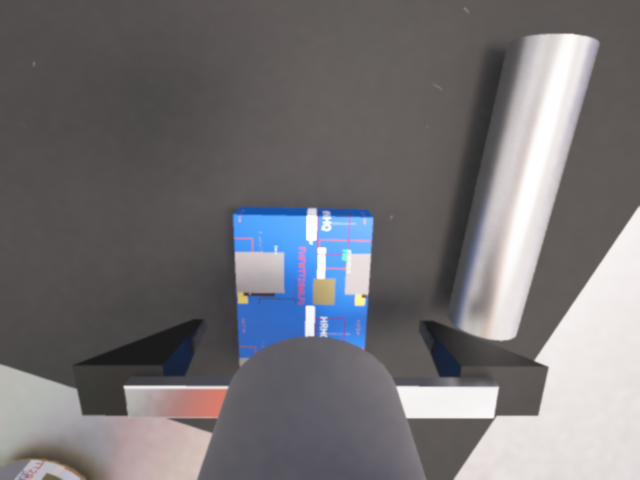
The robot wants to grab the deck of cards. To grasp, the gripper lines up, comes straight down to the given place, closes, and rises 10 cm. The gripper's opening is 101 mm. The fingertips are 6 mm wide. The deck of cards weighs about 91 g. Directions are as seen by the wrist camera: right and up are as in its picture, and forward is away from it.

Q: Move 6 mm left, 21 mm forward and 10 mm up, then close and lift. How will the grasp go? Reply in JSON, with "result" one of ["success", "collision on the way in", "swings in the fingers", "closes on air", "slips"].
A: {"result": "success"}

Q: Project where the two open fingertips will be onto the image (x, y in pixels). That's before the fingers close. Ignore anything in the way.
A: (207, 297) and (397, 298)

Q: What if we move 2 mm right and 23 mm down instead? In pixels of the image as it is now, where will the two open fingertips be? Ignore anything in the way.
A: (210, 371) and (422, 372)

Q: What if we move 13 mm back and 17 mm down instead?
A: (197, 369) and (426, 369)
